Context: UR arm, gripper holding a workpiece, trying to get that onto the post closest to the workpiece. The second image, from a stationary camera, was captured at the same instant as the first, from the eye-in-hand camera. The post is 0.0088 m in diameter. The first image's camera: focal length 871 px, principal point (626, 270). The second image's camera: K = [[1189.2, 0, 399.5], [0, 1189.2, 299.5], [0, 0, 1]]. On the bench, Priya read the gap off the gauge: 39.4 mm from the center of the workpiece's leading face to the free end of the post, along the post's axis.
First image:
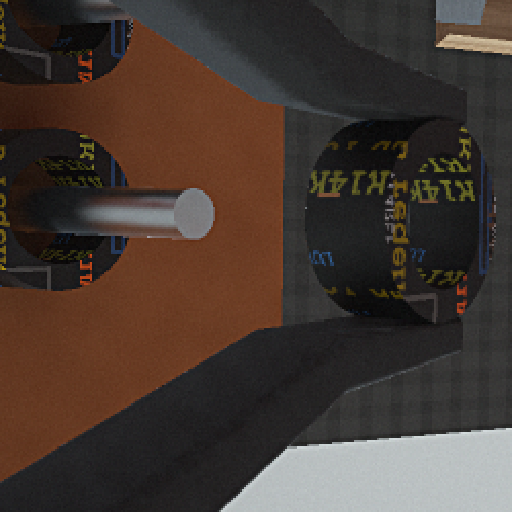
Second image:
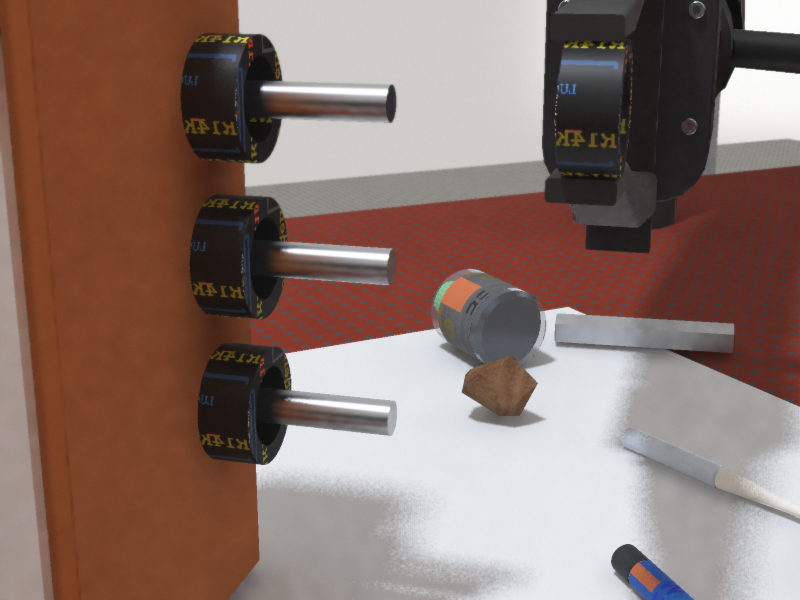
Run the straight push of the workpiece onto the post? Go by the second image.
Yes. It's lined up and straight, so push it straight on.
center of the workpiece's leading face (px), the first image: (371, 219)
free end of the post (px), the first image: (194, 213)
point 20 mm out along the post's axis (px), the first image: (286, 216)
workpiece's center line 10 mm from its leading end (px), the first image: (426, 220)
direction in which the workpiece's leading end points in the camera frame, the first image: [-0.94, -0.04, 0.34]
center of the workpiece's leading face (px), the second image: (564, 107)
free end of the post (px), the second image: (391, 103)
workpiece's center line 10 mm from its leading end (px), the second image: (609, 108)
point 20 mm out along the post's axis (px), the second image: (476, 106)
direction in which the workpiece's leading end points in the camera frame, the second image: [-0.96, -0.07, 0.26]
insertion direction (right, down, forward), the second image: [-0.96, -0.07, 0.26]
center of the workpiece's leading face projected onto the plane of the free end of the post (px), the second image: (395, 101)
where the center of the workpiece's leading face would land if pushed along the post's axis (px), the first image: (177, 213)
